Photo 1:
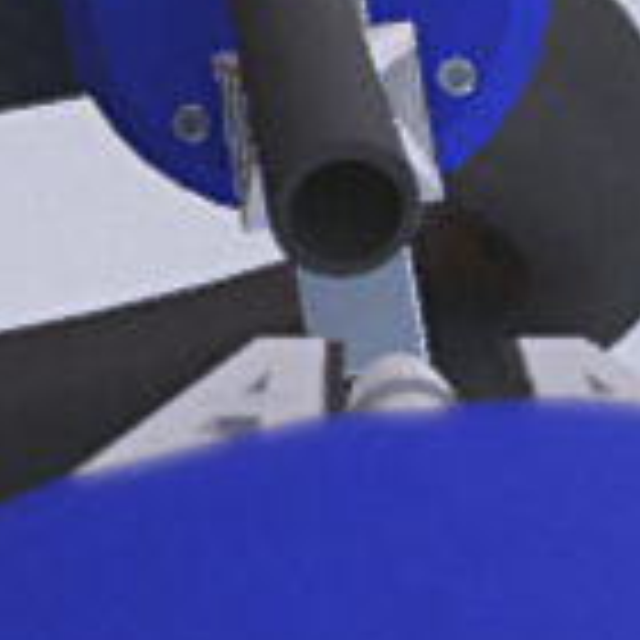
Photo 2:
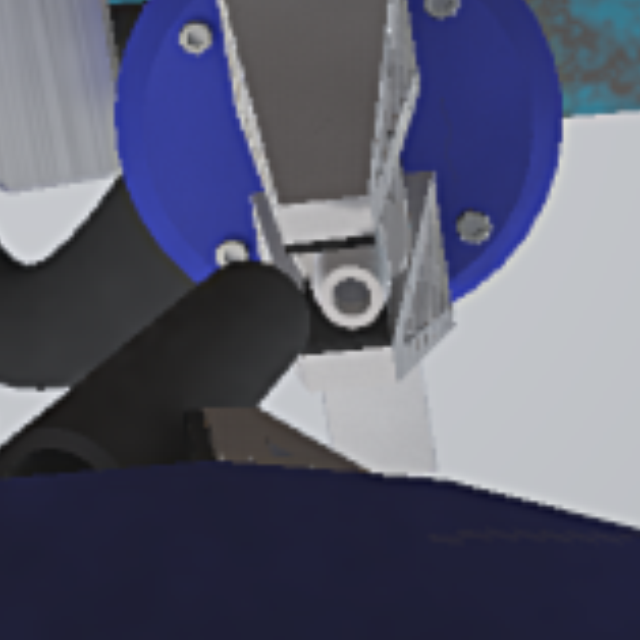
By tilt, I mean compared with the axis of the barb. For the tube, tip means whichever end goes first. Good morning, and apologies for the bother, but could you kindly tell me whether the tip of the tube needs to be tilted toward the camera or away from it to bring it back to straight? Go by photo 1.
Toward
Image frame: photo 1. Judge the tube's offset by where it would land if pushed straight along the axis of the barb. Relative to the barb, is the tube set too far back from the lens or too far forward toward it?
Too far forward toward the lens, 10 mm.
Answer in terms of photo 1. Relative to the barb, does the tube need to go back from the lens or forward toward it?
Back from the lens, 10 mm.
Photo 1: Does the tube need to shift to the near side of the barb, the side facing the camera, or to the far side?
far
